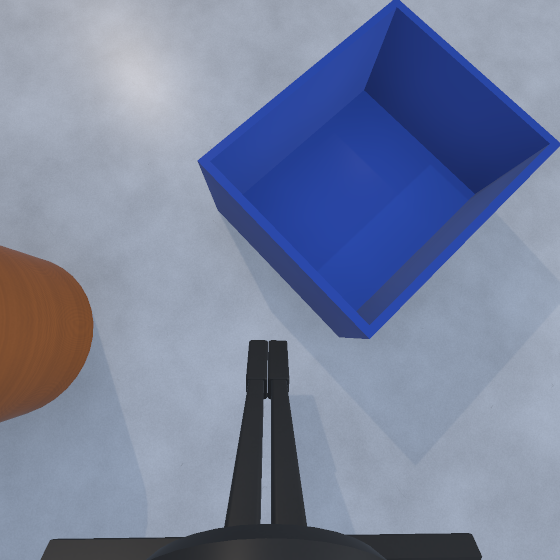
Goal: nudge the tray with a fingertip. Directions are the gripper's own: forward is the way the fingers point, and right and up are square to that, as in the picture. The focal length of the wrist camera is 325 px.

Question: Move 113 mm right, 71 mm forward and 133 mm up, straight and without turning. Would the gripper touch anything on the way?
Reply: Yes

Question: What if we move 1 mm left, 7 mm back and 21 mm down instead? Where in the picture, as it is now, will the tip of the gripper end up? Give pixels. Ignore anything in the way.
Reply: [266, 388]

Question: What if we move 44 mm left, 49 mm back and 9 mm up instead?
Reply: [144, 425]

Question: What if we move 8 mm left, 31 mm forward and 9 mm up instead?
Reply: [255, 301]

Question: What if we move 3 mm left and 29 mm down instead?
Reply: [261, 389]
